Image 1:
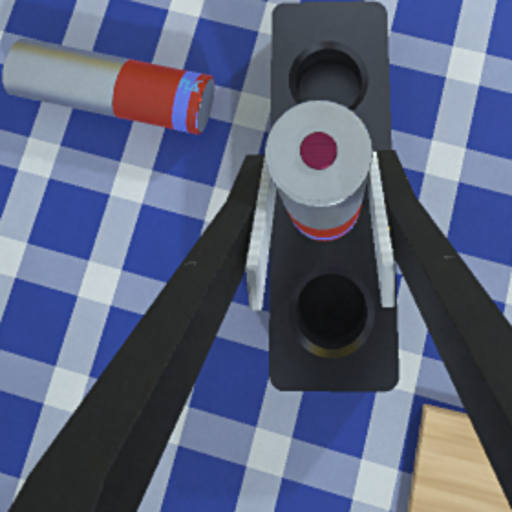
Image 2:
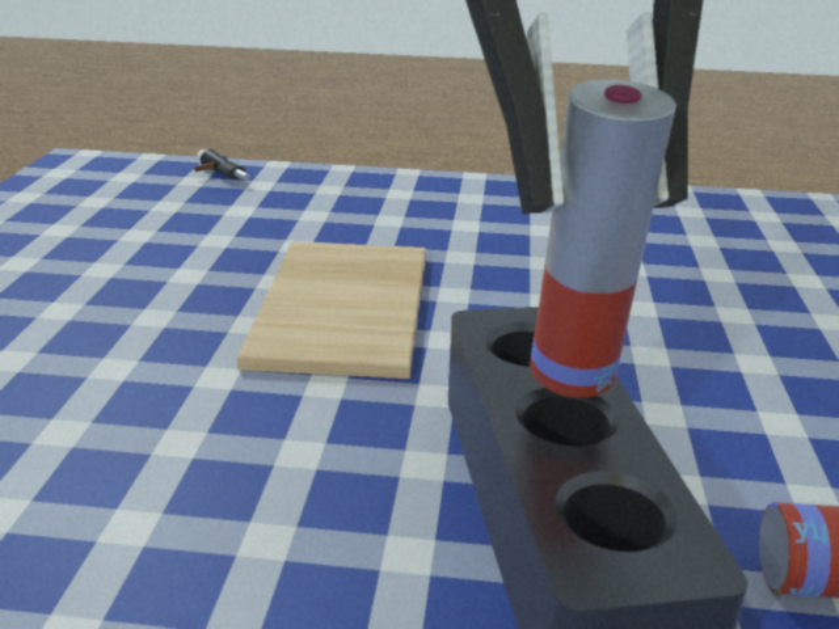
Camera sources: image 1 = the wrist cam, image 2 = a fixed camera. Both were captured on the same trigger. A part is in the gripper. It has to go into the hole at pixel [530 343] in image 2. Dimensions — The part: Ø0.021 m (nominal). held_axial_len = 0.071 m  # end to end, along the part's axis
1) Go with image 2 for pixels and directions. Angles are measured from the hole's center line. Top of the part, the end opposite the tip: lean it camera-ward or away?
Away
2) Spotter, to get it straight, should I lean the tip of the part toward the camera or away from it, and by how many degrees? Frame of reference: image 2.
Toward the camera, 7°
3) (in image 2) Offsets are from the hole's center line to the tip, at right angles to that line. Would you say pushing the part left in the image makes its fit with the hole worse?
No
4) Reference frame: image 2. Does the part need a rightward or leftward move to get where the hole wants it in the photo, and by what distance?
Leftward, 11.7 mm
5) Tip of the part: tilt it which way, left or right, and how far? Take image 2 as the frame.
2° to the right
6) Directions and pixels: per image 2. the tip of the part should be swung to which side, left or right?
right
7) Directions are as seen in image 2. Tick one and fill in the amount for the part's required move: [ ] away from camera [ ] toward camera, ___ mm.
Away from camera, 28.9 mm
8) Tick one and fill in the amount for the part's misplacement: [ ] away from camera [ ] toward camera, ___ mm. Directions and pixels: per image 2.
Toward camera, 28.9 mm
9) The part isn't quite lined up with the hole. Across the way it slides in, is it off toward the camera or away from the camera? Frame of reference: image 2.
toward
